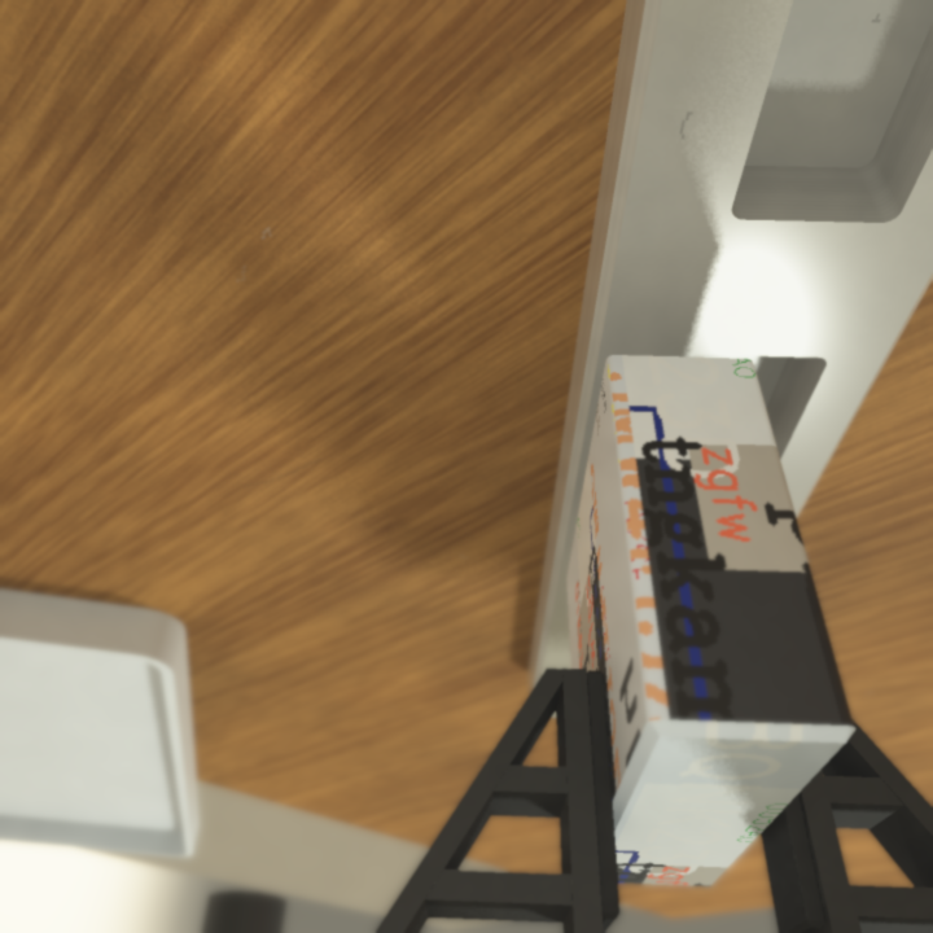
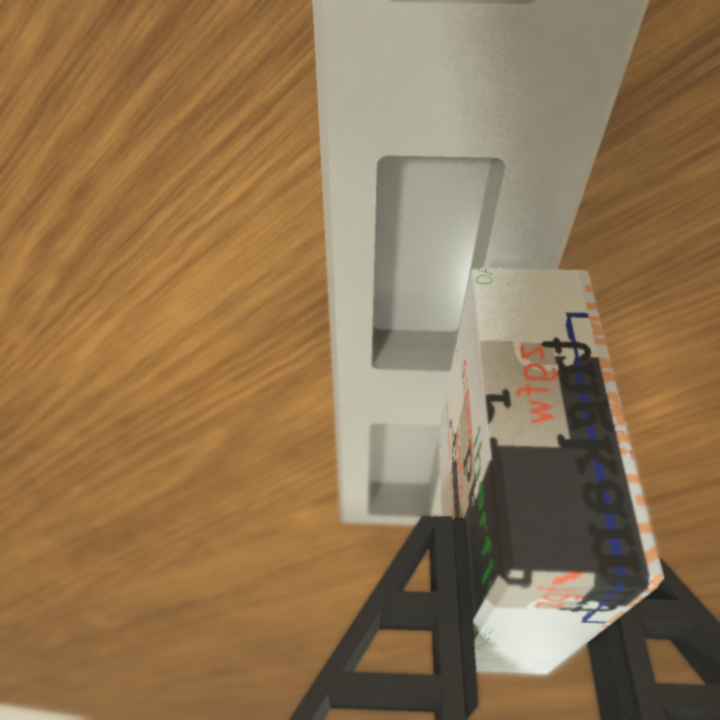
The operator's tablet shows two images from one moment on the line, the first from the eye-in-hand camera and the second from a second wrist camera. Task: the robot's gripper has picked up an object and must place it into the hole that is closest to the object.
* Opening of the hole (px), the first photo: [713, 473]
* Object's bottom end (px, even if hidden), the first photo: [643, 483]
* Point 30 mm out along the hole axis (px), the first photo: [751, 674]
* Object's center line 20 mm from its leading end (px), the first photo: [662, 624]
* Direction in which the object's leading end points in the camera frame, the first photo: [0.03, -0.77, 0.64]
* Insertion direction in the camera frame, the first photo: [0.03, -0.79, 0.62]
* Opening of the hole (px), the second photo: [426, 282]
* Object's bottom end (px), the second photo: [499, 362]
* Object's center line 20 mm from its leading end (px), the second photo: [513, 477]
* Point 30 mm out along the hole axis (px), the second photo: [434, 448]
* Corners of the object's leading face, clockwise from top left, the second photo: [476, 267], [580, 269], [515, 430], [442, 428]
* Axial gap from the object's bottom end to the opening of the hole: 8.8 mm
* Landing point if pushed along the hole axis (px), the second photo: [494, 322]
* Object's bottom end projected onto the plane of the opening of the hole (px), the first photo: [637, 430]
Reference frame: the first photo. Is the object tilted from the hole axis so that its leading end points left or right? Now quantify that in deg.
1 degree left
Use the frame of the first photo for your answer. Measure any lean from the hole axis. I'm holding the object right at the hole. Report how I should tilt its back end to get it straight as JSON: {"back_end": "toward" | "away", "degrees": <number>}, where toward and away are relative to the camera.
{"back_end": "away", "degrees": 2}
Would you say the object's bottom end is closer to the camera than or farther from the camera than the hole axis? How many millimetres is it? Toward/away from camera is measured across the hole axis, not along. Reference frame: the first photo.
12.0 mm closer
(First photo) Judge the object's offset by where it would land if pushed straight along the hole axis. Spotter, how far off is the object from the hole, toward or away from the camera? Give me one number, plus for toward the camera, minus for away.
+12.0 mm
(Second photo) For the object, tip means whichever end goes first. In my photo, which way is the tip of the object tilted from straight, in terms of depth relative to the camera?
Toward the camera
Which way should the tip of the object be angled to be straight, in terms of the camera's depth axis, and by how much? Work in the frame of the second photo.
Away from the camera, 2°
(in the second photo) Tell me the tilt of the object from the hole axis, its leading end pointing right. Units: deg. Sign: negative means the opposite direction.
0
